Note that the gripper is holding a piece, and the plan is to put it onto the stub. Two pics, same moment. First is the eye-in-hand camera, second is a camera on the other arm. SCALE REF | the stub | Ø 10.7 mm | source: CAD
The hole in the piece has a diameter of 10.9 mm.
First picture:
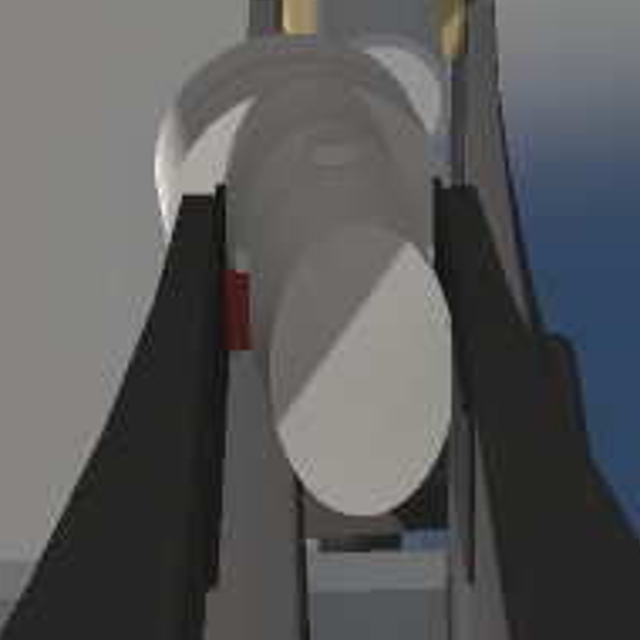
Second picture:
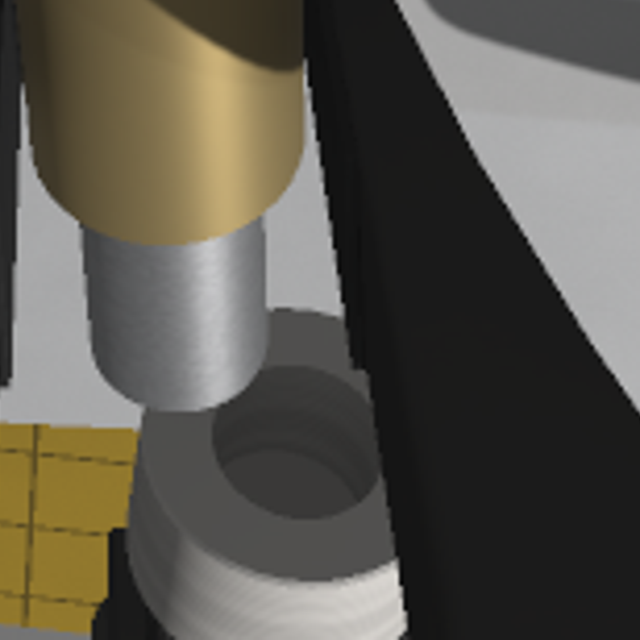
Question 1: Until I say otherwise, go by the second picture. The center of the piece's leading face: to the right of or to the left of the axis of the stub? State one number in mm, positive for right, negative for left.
+7.1

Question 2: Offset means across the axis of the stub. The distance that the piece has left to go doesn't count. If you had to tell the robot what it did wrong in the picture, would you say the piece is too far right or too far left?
I'd say it's too far right.

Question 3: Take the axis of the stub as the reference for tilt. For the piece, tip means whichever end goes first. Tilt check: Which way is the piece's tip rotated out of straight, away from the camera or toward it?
The tip is rotated 2.4° toward the camera.

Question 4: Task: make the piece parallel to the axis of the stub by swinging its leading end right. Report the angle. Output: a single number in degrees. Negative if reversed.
-7.1

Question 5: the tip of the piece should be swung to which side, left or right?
left
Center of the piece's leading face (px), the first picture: (289, 160)
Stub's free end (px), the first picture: (382, 102)
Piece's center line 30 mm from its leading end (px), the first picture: (347, 327)
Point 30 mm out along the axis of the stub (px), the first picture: (397, 272)
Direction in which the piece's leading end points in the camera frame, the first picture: [-0.11, -0.29, 0.95]
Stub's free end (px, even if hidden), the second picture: (179, 344)
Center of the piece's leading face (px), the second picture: (298, 440)
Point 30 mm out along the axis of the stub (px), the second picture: (194, 614)
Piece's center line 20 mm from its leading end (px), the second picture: (263, 602)
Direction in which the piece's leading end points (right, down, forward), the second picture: [0.06, -0.73, -0.68]
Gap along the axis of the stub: 10.3 mm
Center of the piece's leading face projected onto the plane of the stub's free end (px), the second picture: (297, 341)
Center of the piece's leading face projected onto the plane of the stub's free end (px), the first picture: (290, 108)

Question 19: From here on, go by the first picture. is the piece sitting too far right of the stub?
no

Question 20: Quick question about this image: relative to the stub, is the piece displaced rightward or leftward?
It's displaced leftward.

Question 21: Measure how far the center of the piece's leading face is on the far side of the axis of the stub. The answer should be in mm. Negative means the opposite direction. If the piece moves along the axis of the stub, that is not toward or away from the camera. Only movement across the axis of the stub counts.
+0.2
